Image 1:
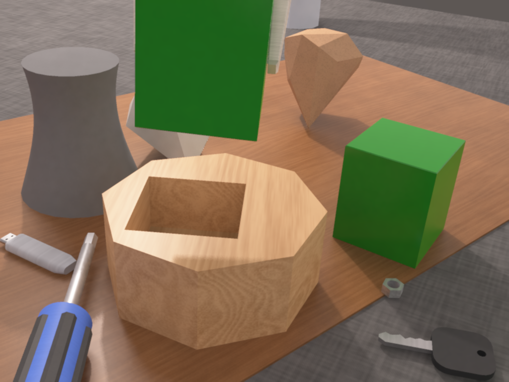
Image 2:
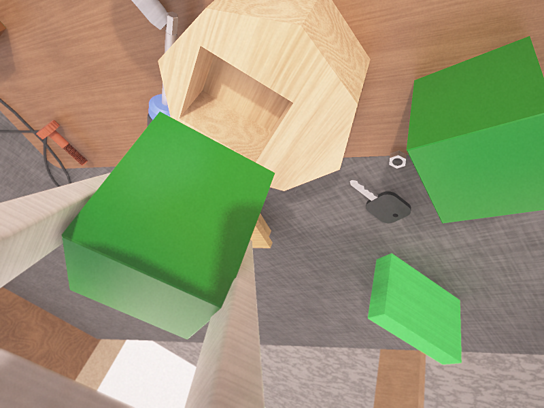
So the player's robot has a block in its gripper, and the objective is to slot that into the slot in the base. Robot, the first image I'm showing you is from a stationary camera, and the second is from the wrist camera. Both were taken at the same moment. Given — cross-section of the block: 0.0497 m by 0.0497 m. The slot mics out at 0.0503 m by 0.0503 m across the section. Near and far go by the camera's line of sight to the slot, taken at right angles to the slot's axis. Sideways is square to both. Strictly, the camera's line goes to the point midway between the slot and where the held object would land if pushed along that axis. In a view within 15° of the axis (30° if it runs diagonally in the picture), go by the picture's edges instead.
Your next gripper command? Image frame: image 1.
Swing the block's tail end 3° left, pivoting on its leading end. Move the block 6 mm left. Then slide it straight in.
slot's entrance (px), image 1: [189, 205]
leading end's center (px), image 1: [204, 112]
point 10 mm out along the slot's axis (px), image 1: [189, 186]
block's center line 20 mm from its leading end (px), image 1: [206, 68]
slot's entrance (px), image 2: [231, 111]
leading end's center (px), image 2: [203, 177]
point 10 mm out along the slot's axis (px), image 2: [223, 122]
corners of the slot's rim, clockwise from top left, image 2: [200, 45], [293, 103], [255, 162], [179, 118]
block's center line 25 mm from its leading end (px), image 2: [179, 221]
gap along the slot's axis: 47 mm
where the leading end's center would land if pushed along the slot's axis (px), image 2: [242, 115]
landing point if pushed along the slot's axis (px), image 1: [202, 204]
